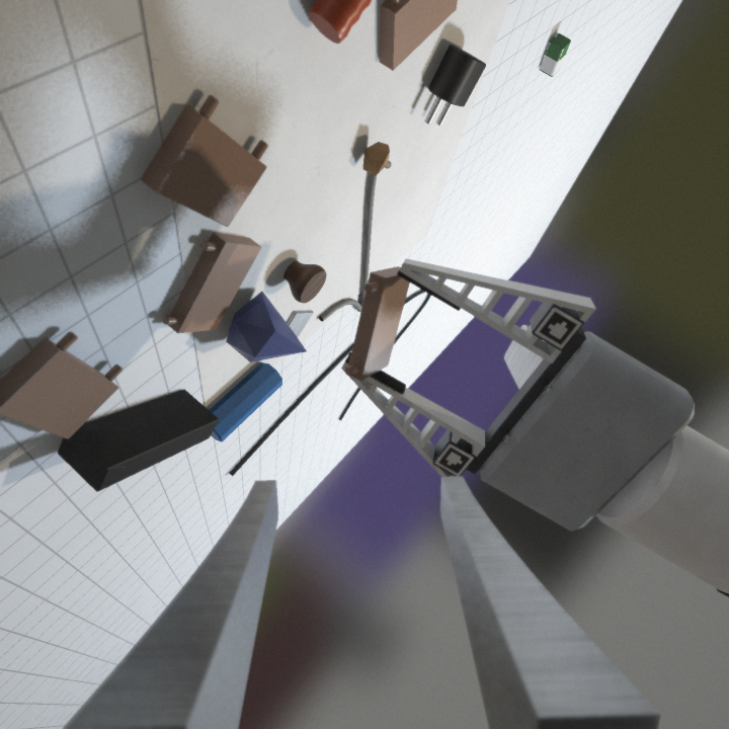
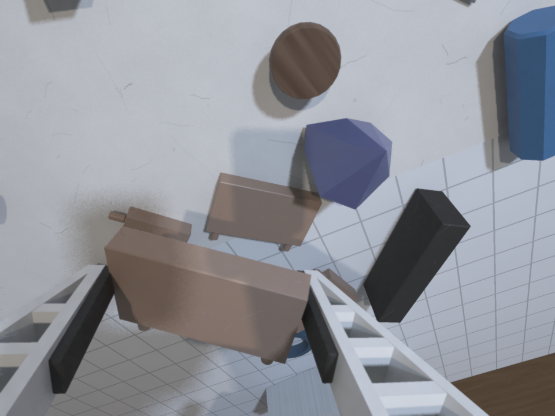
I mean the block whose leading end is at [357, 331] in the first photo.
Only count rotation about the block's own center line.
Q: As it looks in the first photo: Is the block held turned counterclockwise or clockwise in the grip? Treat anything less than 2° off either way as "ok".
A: Counterclockwise
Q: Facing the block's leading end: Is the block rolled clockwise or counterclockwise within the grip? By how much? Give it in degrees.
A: Counterclockwise, 17°
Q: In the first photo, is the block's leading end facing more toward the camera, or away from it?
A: Toward
